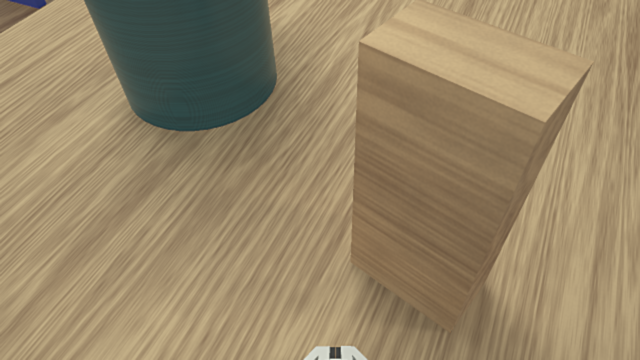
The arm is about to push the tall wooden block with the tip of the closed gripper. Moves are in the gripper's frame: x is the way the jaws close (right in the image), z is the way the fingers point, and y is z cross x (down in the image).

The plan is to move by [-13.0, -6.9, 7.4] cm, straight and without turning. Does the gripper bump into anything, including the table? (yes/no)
no
